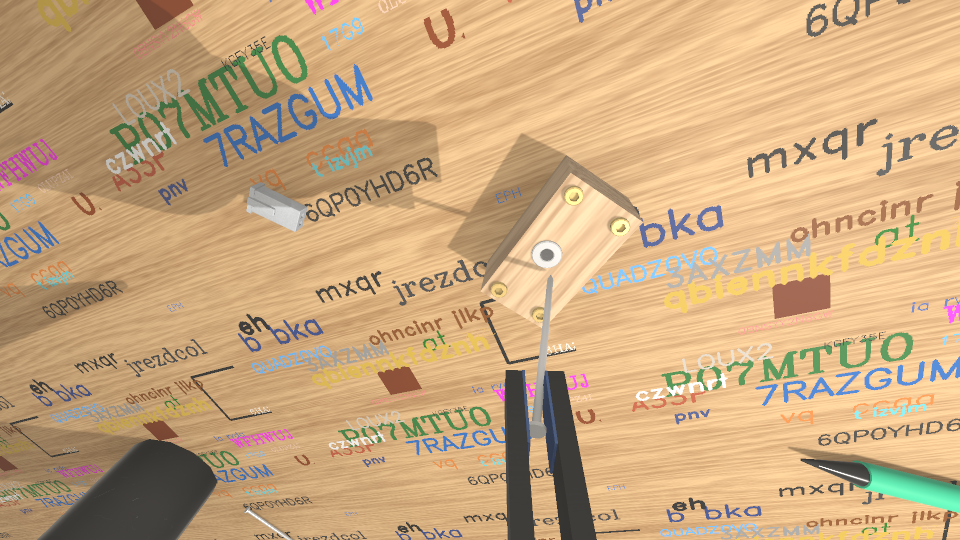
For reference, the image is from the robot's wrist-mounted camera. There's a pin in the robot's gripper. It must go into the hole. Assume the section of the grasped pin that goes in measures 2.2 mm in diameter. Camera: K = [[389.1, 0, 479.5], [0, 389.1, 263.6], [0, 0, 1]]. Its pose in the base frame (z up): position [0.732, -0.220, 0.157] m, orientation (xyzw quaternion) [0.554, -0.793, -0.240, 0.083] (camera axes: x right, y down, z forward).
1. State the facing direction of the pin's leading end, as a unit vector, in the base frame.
[0.02, -0.08, -1.00]
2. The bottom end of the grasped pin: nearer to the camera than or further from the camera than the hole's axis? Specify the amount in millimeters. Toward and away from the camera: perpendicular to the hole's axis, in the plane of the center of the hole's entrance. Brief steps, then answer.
Leading end at [550, 275], hole at [546, 255]
Gap along the axis ≈ 1.4 mm
Pushed straight in, it lands at [550, 273]
Its miss has a component of 18.0 px further from the camera
Scale that way ≈ 2.37 px/mm
Offset = 18.0 / 2.37 = 7.6 mm
So: 7.6 mm further
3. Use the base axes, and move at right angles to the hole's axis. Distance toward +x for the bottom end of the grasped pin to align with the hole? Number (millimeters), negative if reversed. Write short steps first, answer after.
Move to the right ≈ -1.1 mm, along [-0.26, -0.96, 0.00]
Move further from the camera ≈ -7.6 mm, along [-0.96, 0.26, 0.00]
x: -1.1 × -0.26 + -7.6 × -0.96 = 7.6 mm
So: +7.6
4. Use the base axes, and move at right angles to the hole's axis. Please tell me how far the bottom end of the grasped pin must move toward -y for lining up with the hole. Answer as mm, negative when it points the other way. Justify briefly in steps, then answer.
Move to the right ≈ -1.1 mm, along [-0.26, -0.96, 0.00]
Move further from the camera ≈ -7.6 mm, along [-0.96, 0.26, 0.00]
y: -1.1 × -0.96 + -7.6 × 0.26 = -0.9 mm
So: +0.9
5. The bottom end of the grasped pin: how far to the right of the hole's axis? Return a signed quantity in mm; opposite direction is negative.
+1.1
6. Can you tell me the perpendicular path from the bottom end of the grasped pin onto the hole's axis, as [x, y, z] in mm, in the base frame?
[7.6, -0.9, 0.0]
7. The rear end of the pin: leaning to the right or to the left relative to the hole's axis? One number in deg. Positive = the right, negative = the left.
-4
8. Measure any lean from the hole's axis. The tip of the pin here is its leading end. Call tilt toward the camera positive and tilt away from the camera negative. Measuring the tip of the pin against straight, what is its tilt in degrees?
+2°
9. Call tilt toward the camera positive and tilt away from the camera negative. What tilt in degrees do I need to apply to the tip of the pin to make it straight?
-2°
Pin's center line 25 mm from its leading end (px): [546, 316]
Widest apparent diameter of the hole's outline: 13 px
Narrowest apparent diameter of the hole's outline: 12 px
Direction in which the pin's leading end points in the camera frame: [0.20, -0.51, 0.84]
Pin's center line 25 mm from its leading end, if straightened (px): [552, 314]
